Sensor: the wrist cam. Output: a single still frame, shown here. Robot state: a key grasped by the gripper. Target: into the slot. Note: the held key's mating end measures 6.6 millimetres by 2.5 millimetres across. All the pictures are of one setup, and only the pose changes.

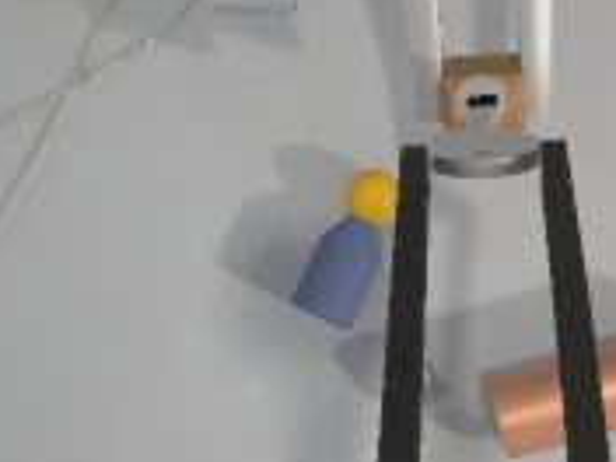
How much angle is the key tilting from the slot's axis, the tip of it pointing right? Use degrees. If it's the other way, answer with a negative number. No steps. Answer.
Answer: 0.0
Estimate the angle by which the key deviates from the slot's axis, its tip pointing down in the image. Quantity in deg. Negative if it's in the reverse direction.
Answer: 0.0
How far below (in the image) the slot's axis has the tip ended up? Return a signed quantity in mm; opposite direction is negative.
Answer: 0.1

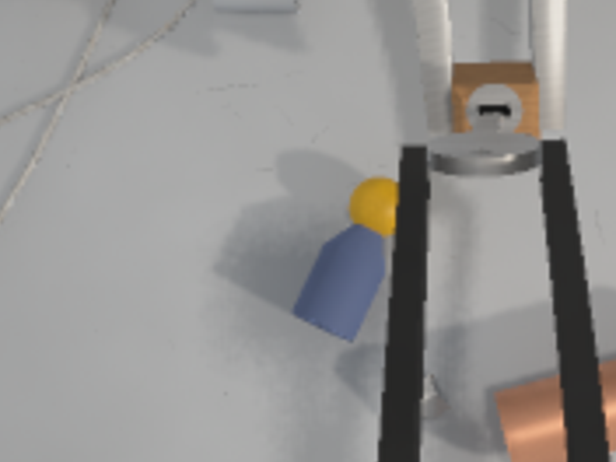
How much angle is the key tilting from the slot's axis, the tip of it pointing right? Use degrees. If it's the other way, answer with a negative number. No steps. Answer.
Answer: 5.3
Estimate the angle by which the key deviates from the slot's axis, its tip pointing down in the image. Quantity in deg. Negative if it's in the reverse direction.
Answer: 2.4
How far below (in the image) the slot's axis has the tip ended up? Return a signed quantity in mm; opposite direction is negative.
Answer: 1.2

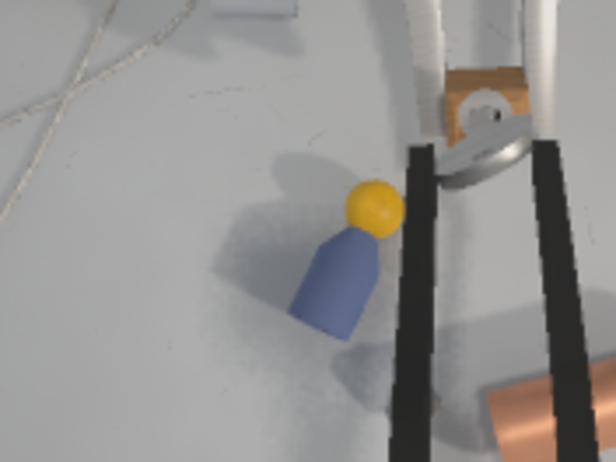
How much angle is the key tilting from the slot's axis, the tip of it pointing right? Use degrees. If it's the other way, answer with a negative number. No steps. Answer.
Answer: 0.0
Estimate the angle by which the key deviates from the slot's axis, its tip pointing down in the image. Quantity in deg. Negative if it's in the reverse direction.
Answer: 0.0
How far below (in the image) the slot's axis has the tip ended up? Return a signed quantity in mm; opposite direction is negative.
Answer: -2.6

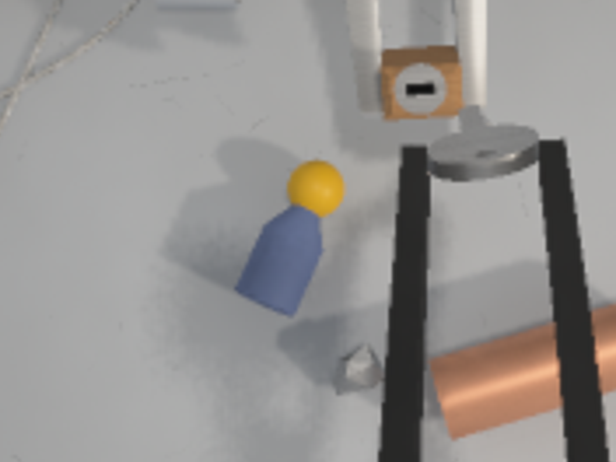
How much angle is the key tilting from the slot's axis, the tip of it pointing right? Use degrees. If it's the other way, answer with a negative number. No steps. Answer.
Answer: -0.1
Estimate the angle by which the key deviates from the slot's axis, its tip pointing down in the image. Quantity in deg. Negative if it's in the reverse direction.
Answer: -1.0
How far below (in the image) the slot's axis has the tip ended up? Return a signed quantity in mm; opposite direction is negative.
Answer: 0.5

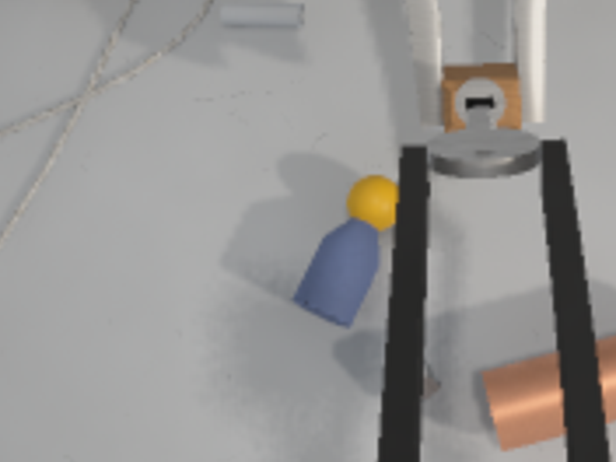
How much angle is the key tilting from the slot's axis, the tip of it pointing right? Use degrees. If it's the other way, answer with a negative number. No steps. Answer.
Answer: 0.4
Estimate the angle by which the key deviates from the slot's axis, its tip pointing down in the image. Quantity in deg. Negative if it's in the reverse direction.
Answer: -2.7
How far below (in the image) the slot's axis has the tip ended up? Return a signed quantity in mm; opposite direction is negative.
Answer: -2.8

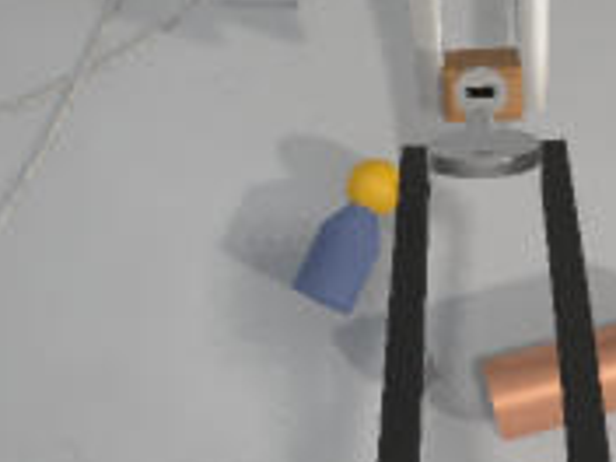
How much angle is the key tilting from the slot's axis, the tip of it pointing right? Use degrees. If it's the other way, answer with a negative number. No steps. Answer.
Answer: 0.0
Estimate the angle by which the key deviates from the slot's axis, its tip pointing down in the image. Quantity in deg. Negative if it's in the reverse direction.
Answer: 0.0
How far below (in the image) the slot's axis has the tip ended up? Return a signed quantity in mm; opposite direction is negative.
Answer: 0.0

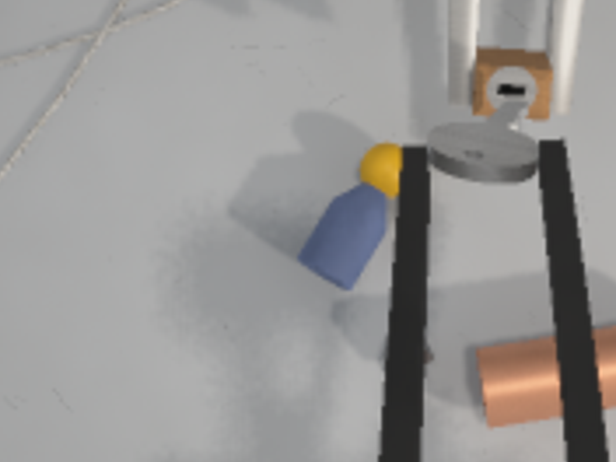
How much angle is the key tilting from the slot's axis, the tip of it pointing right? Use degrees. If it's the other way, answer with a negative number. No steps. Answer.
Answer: 16.3
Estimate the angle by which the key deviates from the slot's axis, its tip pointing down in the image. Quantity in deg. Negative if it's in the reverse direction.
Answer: -3.4
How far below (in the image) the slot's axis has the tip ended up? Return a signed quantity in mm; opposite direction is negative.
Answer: -3.4

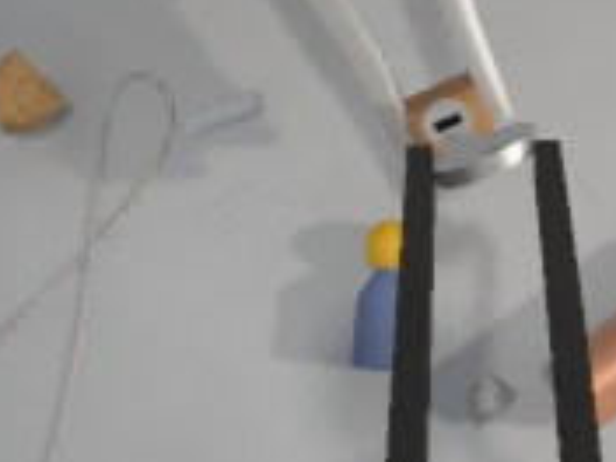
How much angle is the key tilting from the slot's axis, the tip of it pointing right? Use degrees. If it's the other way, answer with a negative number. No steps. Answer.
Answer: -8.6
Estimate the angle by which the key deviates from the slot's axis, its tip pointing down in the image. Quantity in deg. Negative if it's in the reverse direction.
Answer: 6.6
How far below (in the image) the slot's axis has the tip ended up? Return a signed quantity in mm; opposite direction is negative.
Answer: -2.2
